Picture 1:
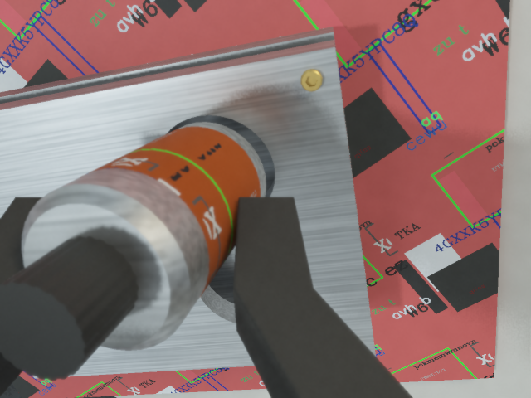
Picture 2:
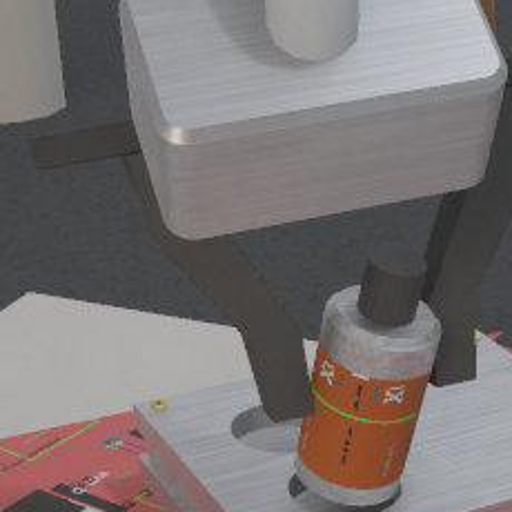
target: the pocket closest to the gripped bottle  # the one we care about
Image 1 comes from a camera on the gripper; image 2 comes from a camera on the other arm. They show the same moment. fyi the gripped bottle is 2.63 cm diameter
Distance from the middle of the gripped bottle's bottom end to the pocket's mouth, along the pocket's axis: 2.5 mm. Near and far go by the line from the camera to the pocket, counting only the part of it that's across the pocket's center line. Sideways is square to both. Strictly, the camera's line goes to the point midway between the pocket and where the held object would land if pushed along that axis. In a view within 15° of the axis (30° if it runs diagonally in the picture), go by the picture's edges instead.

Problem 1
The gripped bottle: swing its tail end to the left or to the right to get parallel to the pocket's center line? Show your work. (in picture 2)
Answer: Leading end at (345, 478)
50 mm back along its center line: (389, 295)
If it were straight, that would be at (349, 279)
The difference has a component of 40.4 px to the right
At about 4.56 px/mm, that's 40.4 / 4.56 = 8.9 mm
Its tail end leans asin(8.9 / 50) = 10° that way, so its leading end points to the left
Final answer: left
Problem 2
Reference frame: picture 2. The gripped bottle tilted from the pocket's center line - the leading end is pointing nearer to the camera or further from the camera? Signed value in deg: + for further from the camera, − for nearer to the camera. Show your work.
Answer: If it were straight, the gripped bottle would be seen about 60° from end-on
It's seen about 54° from end-on
Its tail end leans 60 - 54 = 6° nearer to the camera, so its leading end points further from the camera
Final answer: 6
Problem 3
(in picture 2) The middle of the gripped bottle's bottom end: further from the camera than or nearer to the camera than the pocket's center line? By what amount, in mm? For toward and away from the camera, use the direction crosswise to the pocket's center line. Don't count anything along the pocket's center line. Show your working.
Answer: Picture 2: leading end at (345, 478), pocket at (345, 486)
Picture 1: leading end at (212, 177), pocket at (214, 173)
Let g be the gap along the axis, d the offset away from picture 2's camera, and s the offset to the right in picture 2
s ≈ 0.1 mm
In picture 2 it looks 2.1 mm out along the axis: 0.86 g + 0.51 d = 2.1
In picture 1 it looks 1.2 mm out along the axis: 0.49 g + 0.86 d + 0.12 s = 1.2
Solving: g = 2.5 mm, d = 0.0 mm
Final answer: 0.0 mm
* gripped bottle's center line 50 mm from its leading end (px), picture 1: (77, 294)
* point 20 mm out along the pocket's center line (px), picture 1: (193, 219)
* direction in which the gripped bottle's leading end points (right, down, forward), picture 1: [0.24, -0.34, 0.91]
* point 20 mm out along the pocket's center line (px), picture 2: (346, 413)
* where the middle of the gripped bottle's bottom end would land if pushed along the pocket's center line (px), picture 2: (345, 486)
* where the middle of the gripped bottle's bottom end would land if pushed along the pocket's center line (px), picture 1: (214, 172)
